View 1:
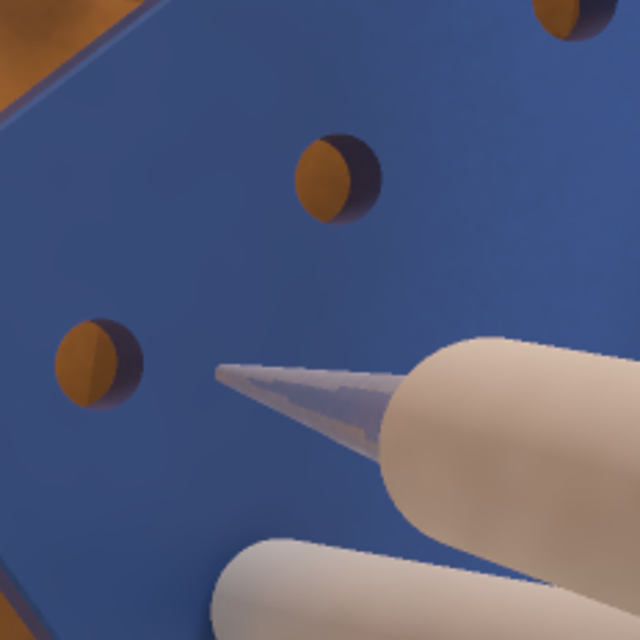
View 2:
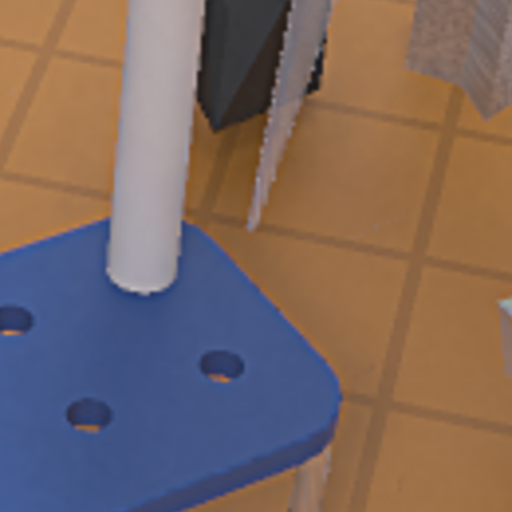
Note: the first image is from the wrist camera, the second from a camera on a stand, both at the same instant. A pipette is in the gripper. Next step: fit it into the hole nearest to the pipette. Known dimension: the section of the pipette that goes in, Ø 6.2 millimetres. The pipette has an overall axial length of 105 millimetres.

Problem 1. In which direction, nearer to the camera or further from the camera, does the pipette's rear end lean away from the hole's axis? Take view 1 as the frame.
Nearer
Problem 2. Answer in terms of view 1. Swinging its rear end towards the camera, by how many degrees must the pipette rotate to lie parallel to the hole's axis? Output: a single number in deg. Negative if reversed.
-6
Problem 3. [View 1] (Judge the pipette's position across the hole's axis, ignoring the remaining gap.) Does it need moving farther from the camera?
Yes.
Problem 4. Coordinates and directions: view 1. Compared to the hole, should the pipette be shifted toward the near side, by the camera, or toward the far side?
Toward the far side, 1.6 mm.
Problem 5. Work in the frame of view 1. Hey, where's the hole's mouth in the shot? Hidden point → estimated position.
(99, 364)
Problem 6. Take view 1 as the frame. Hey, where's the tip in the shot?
(224, 373)
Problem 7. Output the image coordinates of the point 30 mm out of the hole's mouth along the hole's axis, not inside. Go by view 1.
(273, 372)
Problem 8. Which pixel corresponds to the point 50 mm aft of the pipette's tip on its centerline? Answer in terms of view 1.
(542, 459)
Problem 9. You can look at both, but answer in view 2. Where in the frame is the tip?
(251, 228)
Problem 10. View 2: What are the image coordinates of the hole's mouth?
(221, 365)
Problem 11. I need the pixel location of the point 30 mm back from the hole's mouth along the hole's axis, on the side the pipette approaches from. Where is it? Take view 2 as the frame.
(242, 206)
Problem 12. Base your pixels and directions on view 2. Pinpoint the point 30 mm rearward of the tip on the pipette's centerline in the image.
(302, 45)
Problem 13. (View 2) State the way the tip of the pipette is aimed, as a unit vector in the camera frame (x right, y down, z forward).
[-0.18, 0.68, 0.71]
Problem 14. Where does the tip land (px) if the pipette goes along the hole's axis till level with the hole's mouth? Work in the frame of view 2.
(232, 366)
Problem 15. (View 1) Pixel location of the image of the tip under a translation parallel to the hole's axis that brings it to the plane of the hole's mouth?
(78, 366)
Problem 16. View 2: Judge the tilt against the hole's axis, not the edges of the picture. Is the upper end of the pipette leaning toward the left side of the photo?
No
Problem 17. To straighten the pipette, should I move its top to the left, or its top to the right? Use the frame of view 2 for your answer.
Top to the left
